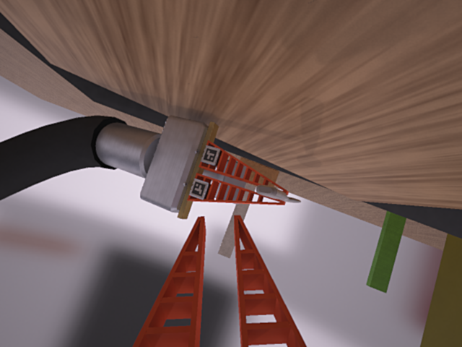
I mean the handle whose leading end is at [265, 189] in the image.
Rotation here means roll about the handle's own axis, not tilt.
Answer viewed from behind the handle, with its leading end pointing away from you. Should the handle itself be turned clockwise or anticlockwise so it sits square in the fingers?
Anticlockwise

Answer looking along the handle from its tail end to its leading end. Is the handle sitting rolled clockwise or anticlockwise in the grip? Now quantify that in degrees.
Clockwise, 8°
